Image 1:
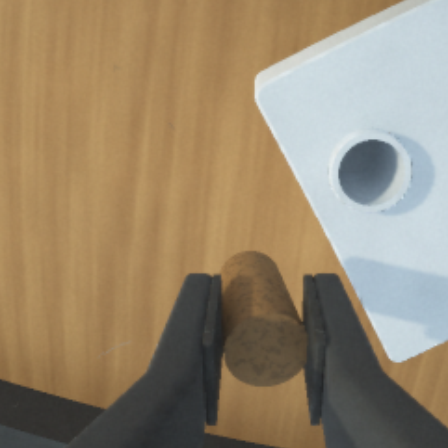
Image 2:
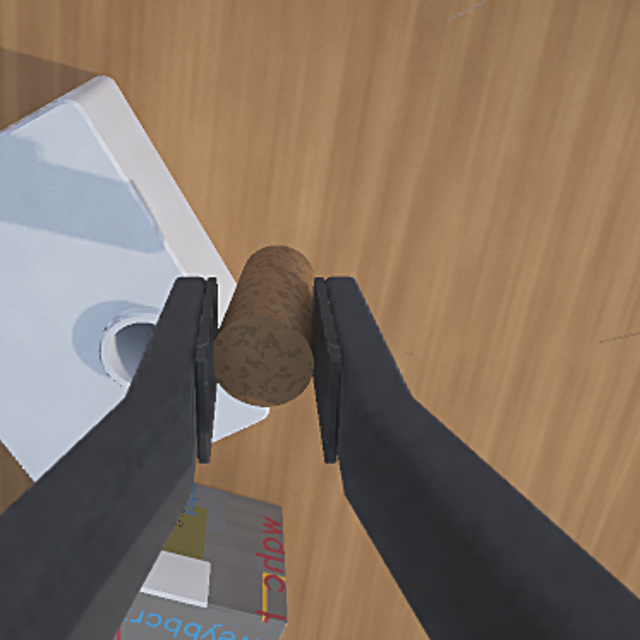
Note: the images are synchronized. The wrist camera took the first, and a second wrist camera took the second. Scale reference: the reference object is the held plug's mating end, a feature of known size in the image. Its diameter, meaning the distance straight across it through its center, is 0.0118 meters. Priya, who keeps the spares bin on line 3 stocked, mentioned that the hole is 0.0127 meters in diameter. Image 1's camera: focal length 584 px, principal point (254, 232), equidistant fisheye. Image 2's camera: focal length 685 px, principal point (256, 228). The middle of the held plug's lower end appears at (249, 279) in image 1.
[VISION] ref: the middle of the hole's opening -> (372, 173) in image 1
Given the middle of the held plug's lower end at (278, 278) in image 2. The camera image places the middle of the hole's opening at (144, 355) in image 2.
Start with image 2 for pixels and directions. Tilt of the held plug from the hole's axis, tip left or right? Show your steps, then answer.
Tip at (278, 278)
20 mm back along its center line: (265, 344)
If it were straight, that would be at (283, 345)
The difference has a component of 17.8 px left
At about 7.91 px/mm, that's 17.8 / 7.91 = 2.3 mm
Its tail end leans asin(2.3 / 20) = 7° that way, so its tip points right
So: right
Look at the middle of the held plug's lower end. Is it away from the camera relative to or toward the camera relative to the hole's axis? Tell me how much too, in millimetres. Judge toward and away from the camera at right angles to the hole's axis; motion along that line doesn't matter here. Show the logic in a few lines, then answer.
Image 2: tip at (278, 278), hole at (144, 355)
Image 1: tip at (249, 279), hole at (372, 173)
Let g be the gap along the axis, d the offset away from image 2's camera, and s the offset to the right in image 2
s ≈ 19.7 mm
In image 2 it looks -16.2 mm out along the axis: 0.53 g + 0.84 d - 0.13 s = -16.2
In image 1 it looks 2.1 mm out along the axis: 0.32 g - 0.64 d - 0.7 s = 2.1
Solving: g = 7.6 mm, d = -21.0 mm
So: toward, 21.0 mm
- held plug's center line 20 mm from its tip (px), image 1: (263, 335)
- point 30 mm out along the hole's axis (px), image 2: (110, 474)
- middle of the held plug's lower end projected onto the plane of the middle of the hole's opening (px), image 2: (277, 259)
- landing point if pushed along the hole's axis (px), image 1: (249, 262)
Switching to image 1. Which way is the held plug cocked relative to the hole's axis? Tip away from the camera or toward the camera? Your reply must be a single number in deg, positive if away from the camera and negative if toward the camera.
-2
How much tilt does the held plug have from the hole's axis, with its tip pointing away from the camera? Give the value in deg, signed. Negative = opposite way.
-2
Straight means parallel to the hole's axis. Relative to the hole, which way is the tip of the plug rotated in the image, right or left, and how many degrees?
Left, 6 degrees
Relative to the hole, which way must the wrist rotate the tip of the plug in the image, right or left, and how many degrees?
Right, 6 degrees
